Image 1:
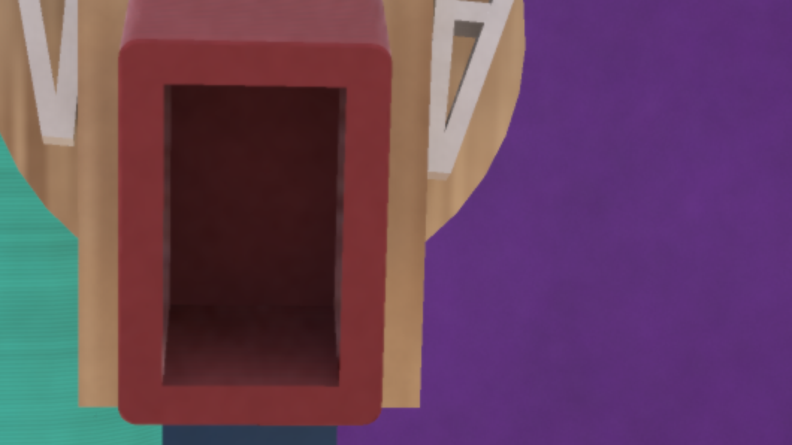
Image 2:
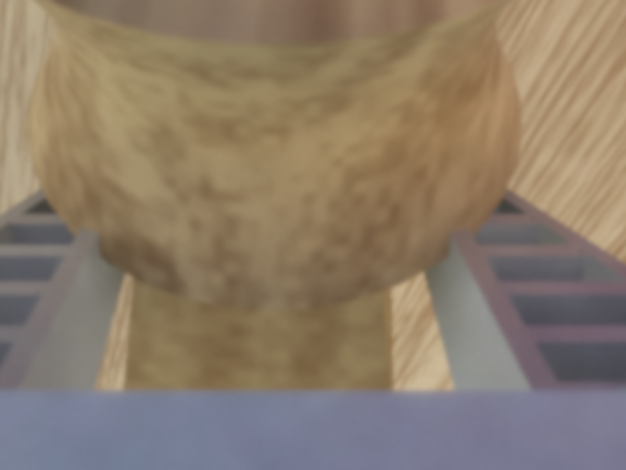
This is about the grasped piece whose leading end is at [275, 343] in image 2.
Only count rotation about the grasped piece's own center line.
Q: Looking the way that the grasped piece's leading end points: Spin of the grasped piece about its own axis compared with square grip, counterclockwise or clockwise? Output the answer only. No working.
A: Clockwise

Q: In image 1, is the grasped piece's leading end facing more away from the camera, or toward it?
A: Toward

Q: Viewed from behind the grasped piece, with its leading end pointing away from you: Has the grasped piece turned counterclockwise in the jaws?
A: No

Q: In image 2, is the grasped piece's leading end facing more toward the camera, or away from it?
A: Away

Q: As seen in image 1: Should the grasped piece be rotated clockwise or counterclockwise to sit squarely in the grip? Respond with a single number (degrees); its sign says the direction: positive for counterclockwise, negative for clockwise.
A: -4.6
